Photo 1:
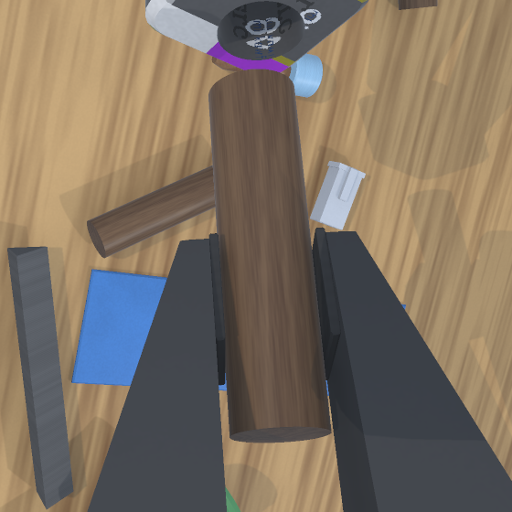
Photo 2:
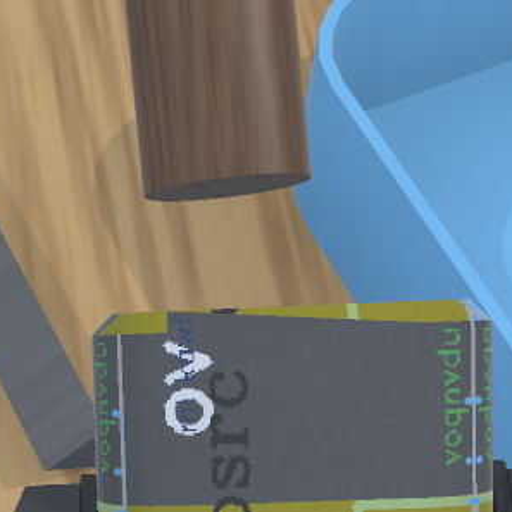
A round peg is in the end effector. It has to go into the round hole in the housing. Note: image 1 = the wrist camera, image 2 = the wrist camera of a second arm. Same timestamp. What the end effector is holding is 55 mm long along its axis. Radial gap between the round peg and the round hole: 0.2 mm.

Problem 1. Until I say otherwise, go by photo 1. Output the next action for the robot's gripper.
Tilt the round peg's tail end 4 degrees closer to the camera, pivoting on its tip. Shift the round peg 2.0 mm right and 2.6 mm closer to the camera. Then slide it straight in.
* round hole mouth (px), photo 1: (260, 32)
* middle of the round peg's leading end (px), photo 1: (251, 93)
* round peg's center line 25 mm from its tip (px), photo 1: (263, 236)
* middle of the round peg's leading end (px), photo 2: (226, 187)
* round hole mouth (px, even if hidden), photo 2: (233, 311)
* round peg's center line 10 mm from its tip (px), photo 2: (215, 66)
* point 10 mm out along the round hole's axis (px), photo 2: (230, 186)
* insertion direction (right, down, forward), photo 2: [0.04, 0.99, 0.11]
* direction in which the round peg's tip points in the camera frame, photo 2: [0.10, 0.99, 0.07]
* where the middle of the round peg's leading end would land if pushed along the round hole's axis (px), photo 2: (230, 311)
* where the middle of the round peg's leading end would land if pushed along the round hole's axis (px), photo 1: (248, 43)
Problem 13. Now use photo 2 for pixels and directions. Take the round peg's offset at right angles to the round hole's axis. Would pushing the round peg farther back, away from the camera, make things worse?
Yes
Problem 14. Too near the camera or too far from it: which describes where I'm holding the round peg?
Too far from it.
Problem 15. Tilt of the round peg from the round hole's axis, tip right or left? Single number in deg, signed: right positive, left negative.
4
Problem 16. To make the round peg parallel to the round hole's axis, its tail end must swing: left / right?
right
